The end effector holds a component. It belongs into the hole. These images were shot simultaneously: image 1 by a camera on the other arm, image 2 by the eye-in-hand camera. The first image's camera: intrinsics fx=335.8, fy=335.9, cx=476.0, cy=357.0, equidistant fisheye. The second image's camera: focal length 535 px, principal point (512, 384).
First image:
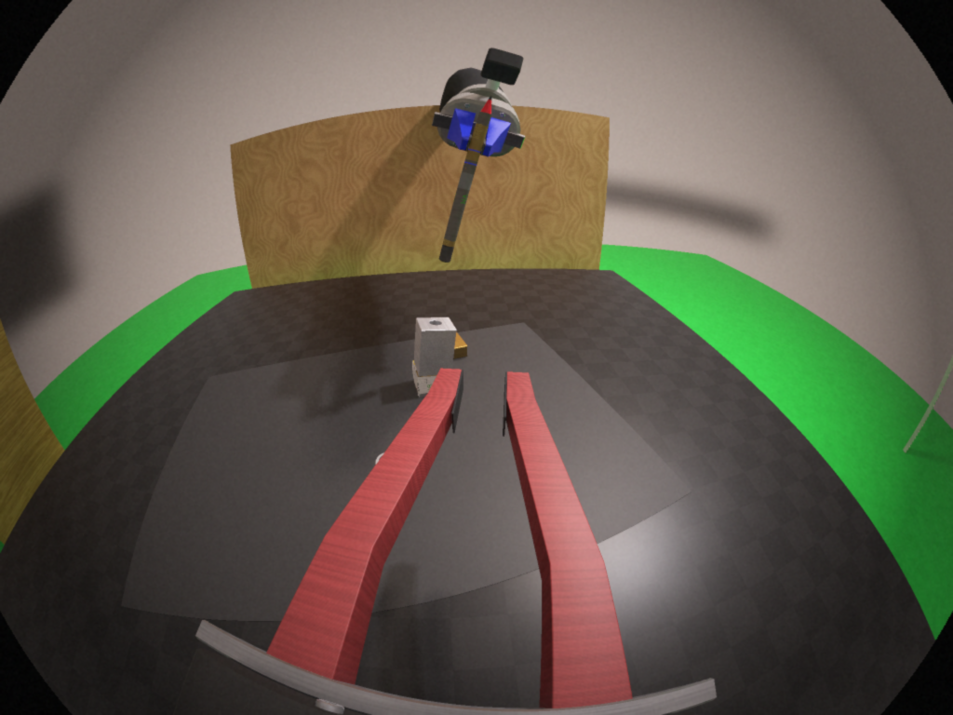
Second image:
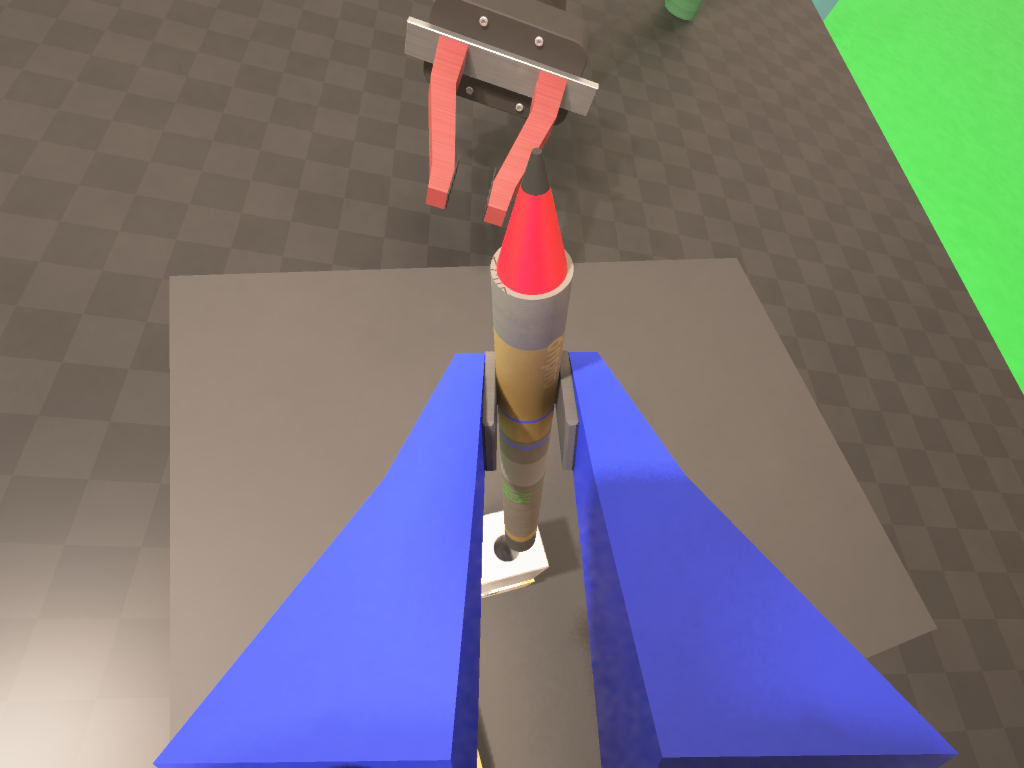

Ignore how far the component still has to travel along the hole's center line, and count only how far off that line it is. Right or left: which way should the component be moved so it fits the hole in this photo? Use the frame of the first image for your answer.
left
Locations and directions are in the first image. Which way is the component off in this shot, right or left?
It's off to the right.
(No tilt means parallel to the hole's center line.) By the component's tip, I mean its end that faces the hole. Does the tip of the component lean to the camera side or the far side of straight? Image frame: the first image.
It leans to the far side, by 4°.
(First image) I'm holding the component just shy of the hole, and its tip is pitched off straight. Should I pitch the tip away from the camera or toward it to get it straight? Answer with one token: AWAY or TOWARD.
TOWARD
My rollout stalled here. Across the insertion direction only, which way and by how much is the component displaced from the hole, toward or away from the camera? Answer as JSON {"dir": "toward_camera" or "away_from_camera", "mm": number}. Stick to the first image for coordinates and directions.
{"dir": "away_from_camera", "mm": 5.9}
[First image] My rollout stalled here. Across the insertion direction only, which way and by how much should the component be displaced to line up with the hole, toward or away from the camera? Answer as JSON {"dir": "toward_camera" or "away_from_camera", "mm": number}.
{"dir": "toward_camera", "mm": 5.9}
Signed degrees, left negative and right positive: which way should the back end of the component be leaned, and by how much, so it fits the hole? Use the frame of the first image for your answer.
-8°
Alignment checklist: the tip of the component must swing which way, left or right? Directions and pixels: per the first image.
right
